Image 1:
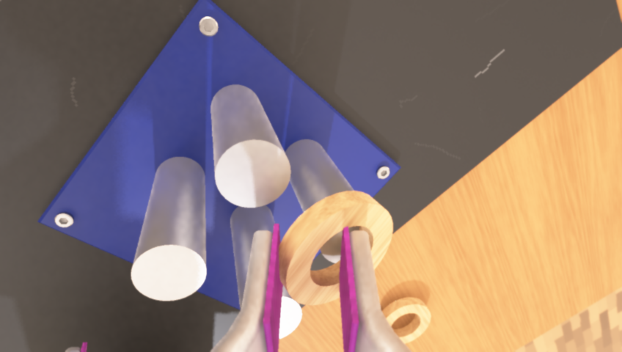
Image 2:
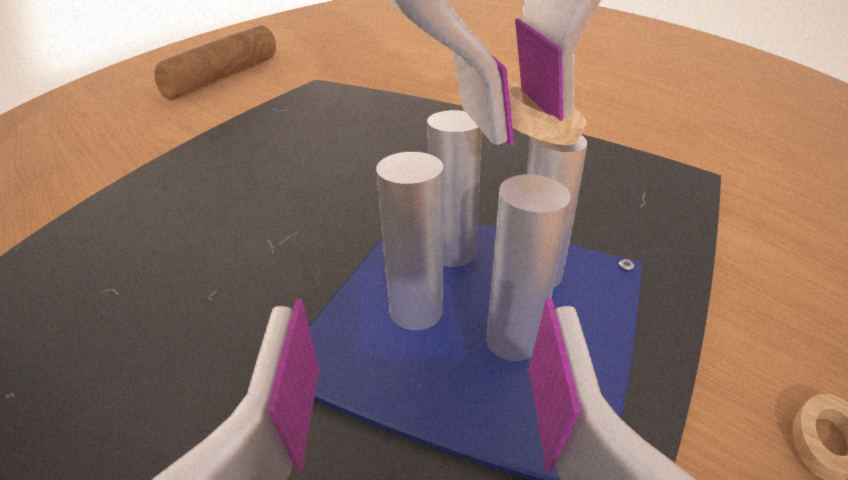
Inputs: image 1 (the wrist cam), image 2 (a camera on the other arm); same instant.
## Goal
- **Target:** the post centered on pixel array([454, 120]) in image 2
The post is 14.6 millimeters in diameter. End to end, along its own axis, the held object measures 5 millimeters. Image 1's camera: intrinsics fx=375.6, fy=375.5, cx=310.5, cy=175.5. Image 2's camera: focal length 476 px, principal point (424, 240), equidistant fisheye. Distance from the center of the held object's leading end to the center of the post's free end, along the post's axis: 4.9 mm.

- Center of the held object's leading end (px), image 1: (329, 242)
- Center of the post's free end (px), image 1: (253, 175)
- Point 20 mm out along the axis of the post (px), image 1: (269, 234)
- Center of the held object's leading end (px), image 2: (531, 117)
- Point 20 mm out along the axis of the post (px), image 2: (455, 48)
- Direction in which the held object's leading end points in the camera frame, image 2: [-0.28, 0.75, 0.60]
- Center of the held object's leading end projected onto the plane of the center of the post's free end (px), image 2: (529, 135)
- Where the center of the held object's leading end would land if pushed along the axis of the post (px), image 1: (323, 228)
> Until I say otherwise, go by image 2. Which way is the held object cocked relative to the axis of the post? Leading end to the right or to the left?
Left
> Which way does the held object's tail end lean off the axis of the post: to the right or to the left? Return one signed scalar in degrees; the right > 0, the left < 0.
17.7
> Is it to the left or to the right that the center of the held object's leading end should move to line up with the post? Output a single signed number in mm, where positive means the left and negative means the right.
19.6
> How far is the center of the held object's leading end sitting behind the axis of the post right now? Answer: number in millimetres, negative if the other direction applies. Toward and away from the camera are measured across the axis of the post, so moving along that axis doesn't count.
-7.1
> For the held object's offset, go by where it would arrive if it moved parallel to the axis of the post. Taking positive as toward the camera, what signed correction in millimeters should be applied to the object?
-7.1 mm
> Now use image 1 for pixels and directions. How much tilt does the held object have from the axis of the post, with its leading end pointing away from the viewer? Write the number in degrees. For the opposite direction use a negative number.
-11.9
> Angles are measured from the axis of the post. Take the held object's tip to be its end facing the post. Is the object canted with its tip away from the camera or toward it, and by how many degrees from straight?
Tip toward the camera, 11.9°
